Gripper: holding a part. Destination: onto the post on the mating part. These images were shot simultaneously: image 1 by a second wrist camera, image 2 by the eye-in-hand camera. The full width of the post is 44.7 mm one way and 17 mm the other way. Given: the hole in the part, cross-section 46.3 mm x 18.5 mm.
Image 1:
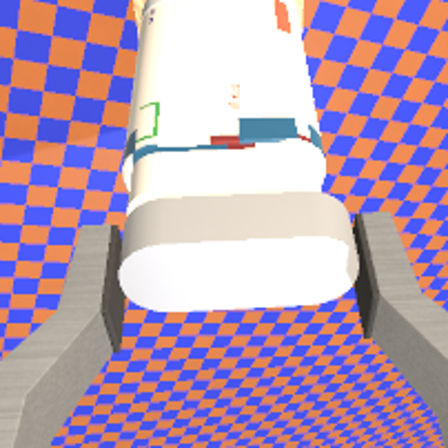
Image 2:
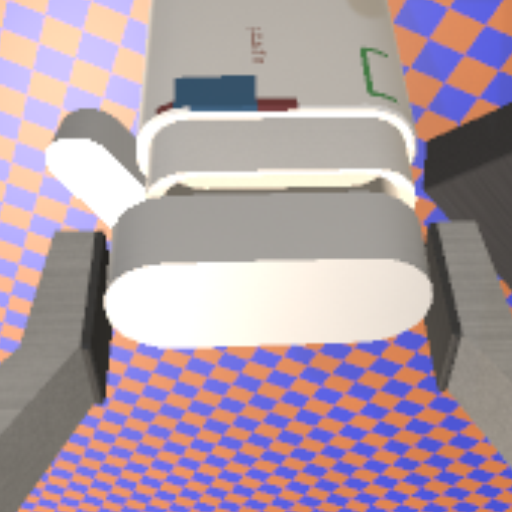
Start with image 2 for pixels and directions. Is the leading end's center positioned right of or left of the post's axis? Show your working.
Leading end at (267, 238), post at (281, 207)
Gap along the axis ≈ 5.8 mm
Pushed straight on, it lands at (266, 212)
Its miss has a component of 15.2 px left
Scale that way ≈ 6.04 px/mm
Offset = 15.2 / 6.04 = 2.5 mm
So: Left
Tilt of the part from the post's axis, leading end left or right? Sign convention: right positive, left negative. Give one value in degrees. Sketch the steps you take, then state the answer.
Leading end at (267, 238)
10 mm back along its center line: (270, 287)
If it were straight, that would be at (270, 286)
The difference has a component of 0.1 px left
At about 6.49 px/mm, that's 0.1 / 6.49 = 0.0 mm
Its back end leans asin(0.0 / 10) = 0° that way
So: 0
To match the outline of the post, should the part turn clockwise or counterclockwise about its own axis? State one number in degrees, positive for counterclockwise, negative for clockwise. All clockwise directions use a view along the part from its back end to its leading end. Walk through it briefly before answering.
Across its leading end, its midline runs from (113, 241) to (418, 234)
Matched to the post, that would run from (113, 241) to (418, 234)
So it's rolled about 0°
So: 0
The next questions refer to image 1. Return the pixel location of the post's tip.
(226, 214)
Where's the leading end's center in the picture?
(238, 229)
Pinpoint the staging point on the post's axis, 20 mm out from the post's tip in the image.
(228, 283)
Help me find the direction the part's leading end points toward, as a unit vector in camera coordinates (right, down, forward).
[-0.07, -0.71, 0.70]
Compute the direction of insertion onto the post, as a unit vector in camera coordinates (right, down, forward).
[-0.07, -0.72, 0.69]
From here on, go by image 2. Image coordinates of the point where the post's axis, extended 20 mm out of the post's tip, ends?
(287, 303)
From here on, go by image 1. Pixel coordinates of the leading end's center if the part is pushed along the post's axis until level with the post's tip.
(237, 210)
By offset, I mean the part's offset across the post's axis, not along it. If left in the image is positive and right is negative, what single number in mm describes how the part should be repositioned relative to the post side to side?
+2.5 mm
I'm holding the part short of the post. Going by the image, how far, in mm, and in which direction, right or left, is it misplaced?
2.5 mm, right
